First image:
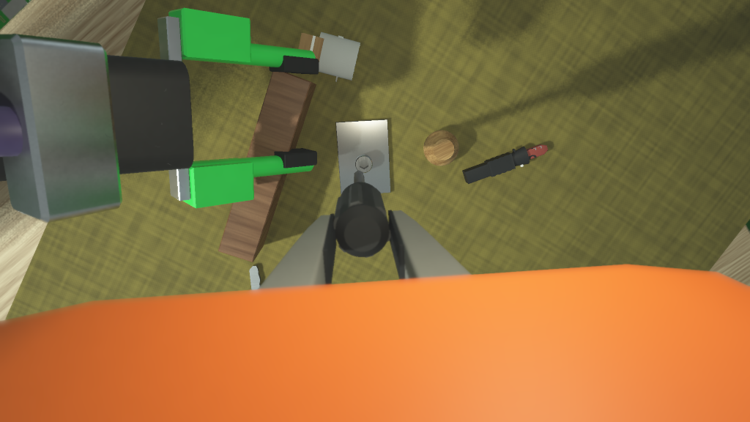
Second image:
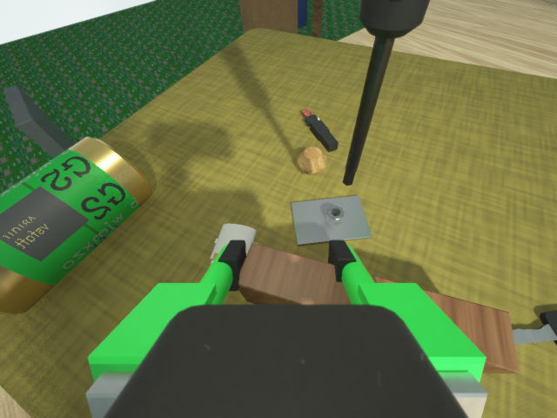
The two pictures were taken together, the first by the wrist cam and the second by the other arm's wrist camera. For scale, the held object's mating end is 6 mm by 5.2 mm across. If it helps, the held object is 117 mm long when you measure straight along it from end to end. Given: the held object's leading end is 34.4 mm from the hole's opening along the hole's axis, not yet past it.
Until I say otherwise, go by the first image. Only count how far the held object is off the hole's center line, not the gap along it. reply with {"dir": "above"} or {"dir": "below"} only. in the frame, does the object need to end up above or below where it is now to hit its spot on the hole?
{"dir": "above"}
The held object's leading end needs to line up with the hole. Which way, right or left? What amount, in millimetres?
right, 3.6 mm
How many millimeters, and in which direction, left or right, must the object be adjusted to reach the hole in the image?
3.6 mm, right
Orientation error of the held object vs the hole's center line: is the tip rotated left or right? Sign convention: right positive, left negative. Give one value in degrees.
0
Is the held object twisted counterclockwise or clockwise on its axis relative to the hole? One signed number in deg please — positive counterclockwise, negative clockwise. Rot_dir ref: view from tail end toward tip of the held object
4
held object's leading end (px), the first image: (358, 175)
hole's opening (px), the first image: (363, 164)
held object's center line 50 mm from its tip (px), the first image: (359, 192)
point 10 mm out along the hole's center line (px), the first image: (364, 166)
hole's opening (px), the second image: (335, 212)
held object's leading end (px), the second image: (347, 182)
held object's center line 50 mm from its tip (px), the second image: (370, 92)
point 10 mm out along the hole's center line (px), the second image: (337, 203)
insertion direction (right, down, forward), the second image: [0.04, 0.55, 0.83]
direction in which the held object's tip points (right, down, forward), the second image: [0.04, 0.55, 0.83]
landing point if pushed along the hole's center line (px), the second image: (338, 216)
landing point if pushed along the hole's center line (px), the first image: (358, 166)
